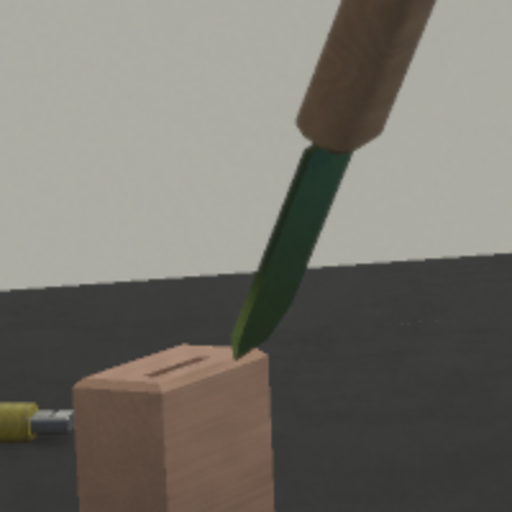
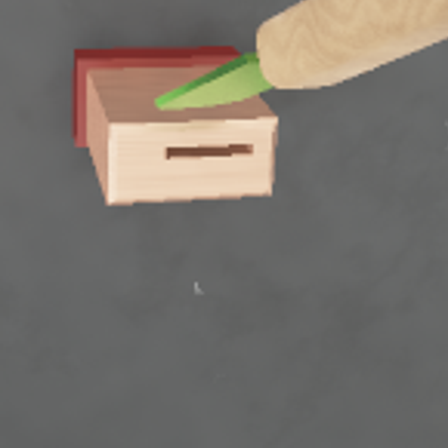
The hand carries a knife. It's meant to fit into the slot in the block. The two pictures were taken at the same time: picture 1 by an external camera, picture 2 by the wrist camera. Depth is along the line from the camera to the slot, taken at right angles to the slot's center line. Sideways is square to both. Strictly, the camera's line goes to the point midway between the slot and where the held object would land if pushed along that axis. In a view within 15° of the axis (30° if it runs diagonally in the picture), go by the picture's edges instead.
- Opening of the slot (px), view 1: (176, 366)
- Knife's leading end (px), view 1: (250, 349)
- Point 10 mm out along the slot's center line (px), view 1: (174, 320)
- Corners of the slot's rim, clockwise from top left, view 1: (141, 376), (198, 356), (210, 357), (153, 377)
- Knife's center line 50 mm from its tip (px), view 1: (328, 153)
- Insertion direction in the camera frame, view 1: [0.08, 0.97, 0.21]
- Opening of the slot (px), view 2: (209, 151)
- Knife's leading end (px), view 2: (186, 105)
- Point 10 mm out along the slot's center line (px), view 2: (219, 167)
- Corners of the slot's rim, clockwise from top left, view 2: (165, 147), (253, 143), (252, 154), (164, 159)
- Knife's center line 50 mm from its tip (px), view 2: (284, 60)
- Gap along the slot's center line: 3.2 mm
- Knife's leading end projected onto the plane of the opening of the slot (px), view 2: (183, 101)
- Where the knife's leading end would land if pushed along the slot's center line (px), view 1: (251, 363)

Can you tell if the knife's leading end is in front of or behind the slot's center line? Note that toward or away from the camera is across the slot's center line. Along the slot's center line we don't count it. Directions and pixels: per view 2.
In front

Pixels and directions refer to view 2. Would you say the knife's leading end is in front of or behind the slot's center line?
In front

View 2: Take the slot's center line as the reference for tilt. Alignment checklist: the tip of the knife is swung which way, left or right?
left

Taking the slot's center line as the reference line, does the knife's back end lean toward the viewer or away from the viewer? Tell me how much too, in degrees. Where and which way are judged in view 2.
Toward, 21°
